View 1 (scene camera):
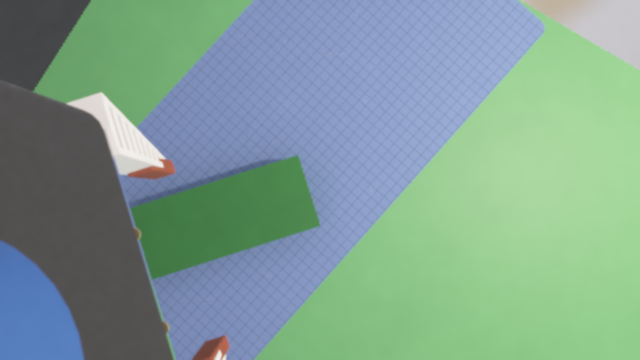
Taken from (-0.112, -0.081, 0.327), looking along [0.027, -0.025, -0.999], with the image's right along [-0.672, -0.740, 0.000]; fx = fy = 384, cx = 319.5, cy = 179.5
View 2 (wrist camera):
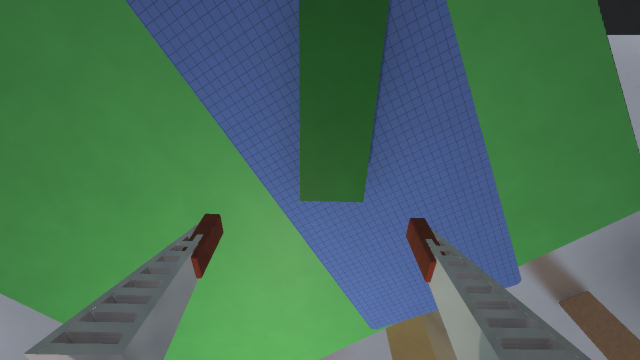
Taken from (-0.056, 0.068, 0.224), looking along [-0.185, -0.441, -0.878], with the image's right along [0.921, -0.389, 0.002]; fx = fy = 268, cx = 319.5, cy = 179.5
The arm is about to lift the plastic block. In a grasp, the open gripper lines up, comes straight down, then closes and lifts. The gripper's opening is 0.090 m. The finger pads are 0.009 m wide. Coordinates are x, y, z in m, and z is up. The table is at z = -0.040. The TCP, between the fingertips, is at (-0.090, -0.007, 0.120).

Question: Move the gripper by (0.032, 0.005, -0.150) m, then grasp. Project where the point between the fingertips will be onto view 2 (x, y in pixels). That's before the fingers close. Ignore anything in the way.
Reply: (346, 112)

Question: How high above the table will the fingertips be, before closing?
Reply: 0.010 m

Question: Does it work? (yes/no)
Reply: yes

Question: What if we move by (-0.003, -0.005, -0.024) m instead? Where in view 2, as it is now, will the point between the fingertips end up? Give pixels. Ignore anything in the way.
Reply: (314, 206)

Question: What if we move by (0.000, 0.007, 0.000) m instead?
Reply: (309, 214)
